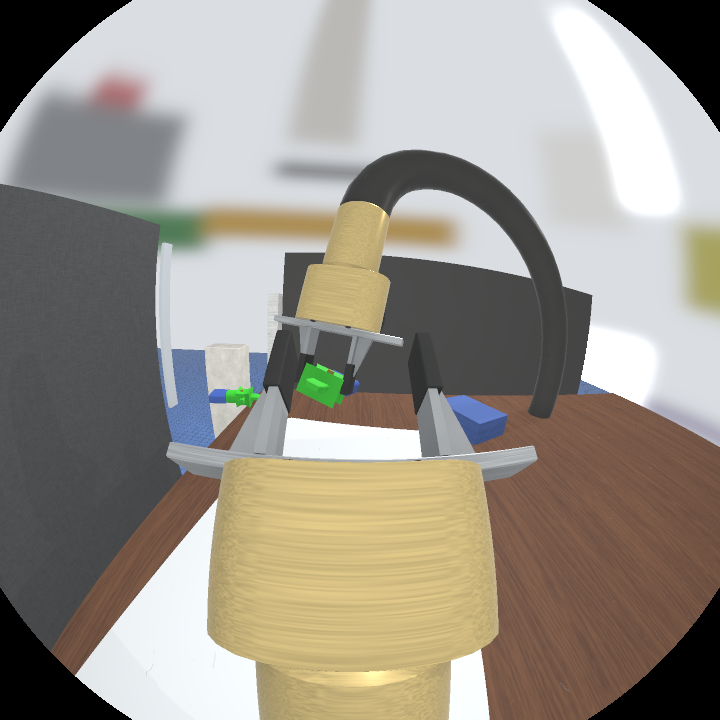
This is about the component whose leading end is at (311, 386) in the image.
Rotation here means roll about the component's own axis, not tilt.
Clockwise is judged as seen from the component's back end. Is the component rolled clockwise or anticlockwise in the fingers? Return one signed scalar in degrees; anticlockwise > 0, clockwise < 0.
11
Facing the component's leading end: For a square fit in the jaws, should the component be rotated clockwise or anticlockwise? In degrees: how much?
Anticlockwise, 11 degrees
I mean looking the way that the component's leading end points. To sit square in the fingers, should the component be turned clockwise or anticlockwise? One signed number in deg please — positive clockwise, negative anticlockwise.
11
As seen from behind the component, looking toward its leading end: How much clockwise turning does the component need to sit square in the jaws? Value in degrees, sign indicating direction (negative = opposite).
11
